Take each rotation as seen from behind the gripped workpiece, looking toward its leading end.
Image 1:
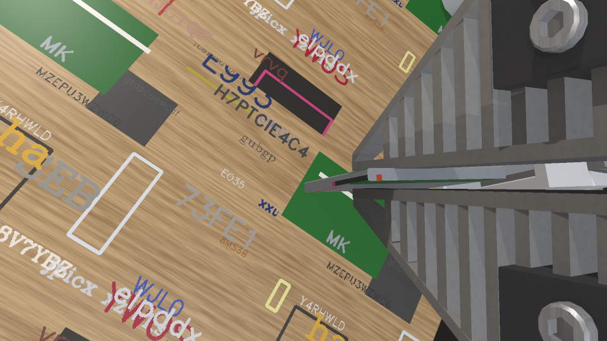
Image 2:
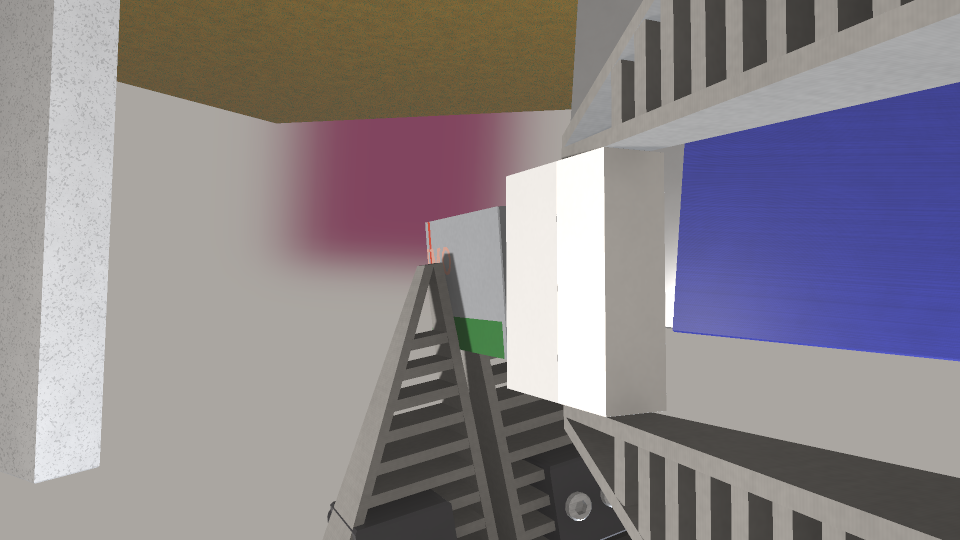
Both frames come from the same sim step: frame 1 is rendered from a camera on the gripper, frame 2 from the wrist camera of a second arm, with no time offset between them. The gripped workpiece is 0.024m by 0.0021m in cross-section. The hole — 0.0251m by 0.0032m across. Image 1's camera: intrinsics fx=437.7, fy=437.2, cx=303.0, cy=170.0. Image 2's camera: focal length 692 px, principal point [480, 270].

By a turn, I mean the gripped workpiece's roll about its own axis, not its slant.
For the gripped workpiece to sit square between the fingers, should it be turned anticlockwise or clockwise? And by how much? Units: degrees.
Clockwise, 5°
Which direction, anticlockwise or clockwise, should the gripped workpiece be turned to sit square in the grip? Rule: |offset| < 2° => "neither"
Clockwise
